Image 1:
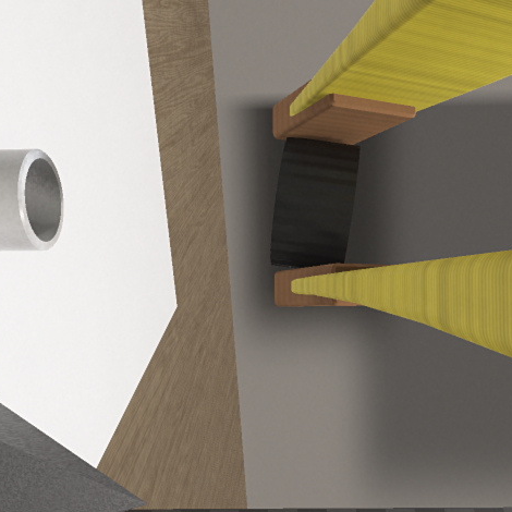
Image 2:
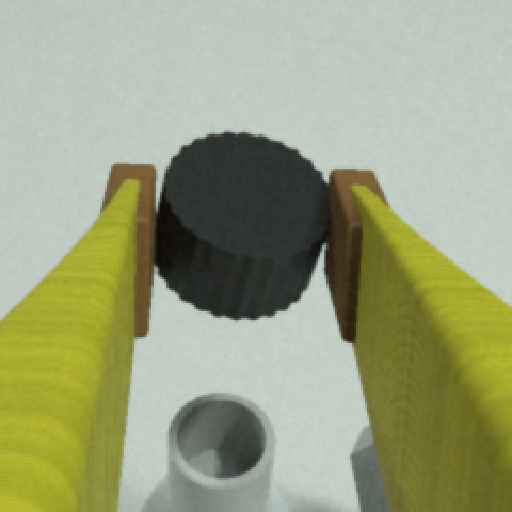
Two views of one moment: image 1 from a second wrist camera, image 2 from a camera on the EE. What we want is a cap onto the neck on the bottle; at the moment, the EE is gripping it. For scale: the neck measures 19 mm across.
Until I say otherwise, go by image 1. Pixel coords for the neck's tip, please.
(44, 200)
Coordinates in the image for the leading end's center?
(280, 201)
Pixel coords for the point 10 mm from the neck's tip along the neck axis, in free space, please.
(96, 199)
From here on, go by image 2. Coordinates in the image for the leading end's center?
(231, 254)
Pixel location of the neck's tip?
(221, 438)
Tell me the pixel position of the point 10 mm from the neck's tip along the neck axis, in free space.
(223, 406)
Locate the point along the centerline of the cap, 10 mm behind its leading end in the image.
(244, 209)
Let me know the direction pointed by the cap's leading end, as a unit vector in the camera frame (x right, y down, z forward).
[-0.17, 0.72, 0.67]
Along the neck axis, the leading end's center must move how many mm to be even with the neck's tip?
44.2 mm
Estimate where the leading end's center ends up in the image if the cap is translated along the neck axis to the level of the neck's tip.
(221, 413)
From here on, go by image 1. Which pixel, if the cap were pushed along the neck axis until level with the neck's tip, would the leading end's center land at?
(55, 204)
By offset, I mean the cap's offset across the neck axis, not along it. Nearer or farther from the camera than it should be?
farther
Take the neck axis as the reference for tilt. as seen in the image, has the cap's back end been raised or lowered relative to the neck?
it's been lowered.
